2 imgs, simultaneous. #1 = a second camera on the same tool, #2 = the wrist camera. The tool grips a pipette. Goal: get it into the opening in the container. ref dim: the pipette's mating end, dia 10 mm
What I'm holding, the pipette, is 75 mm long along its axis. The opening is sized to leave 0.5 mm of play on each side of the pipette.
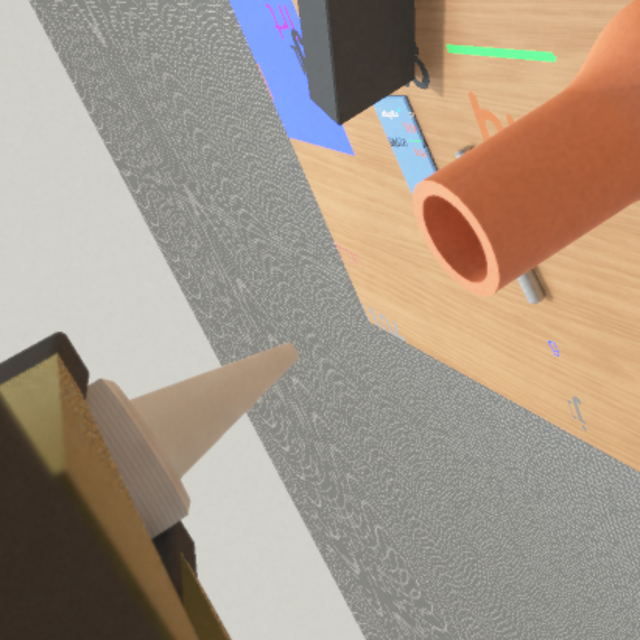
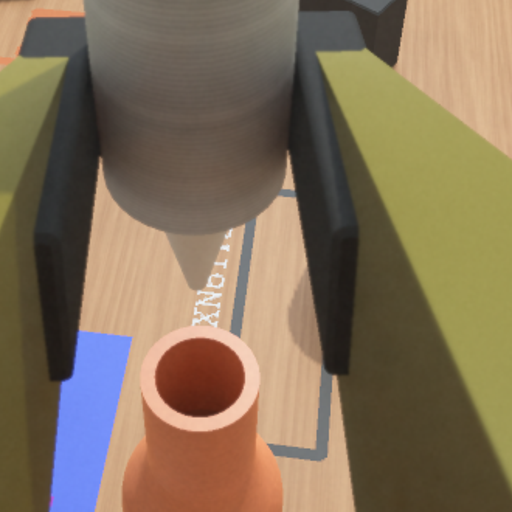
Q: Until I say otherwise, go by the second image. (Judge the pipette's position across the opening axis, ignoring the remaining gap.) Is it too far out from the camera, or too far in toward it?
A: Too far in toward the camera, 1.8 mm.

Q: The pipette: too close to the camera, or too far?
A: Too close

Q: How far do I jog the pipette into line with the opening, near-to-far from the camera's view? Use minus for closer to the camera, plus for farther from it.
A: +1.8 mm
